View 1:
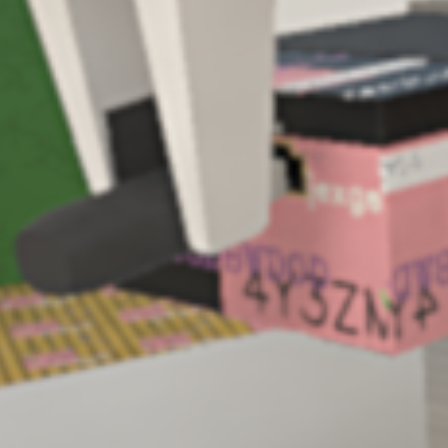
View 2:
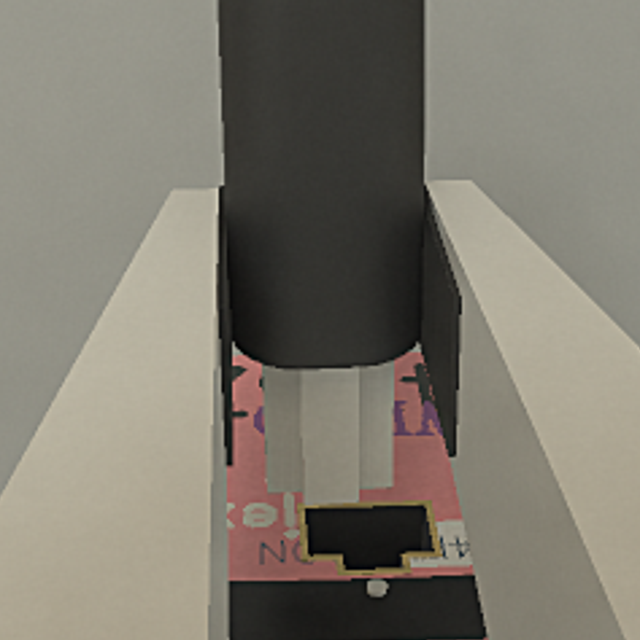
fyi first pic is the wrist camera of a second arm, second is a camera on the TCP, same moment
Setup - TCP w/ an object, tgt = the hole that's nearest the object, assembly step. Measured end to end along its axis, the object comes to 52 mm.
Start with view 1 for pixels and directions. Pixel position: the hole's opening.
[282, 172]

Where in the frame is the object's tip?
[263, 174]

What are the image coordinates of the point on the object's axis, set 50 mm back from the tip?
[52, 259]

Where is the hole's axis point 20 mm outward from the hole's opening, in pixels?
[204, 192]

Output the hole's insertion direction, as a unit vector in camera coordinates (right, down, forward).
[0.67, -0.19, 0.72]

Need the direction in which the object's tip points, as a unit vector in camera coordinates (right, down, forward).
[0.63, -0.28, 0.72]

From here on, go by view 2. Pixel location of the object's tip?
[327, 472]

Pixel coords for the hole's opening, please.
[368, 530]

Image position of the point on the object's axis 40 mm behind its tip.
[322, 67]

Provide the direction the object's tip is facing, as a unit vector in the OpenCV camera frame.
[0.03, 0.92, 0.38]

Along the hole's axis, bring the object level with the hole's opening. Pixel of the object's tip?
[324, 544]

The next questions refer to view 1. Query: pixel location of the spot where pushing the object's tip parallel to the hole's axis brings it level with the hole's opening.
[298, 165]

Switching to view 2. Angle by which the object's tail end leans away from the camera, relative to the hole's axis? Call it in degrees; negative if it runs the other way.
5

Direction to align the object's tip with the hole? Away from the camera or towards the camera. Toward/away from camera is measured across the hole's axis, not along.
Away

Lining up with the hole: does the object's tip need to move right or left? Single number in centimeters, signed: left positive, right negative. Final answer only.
-0.43

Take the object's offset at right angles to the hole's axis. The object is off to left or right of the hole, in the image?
Left
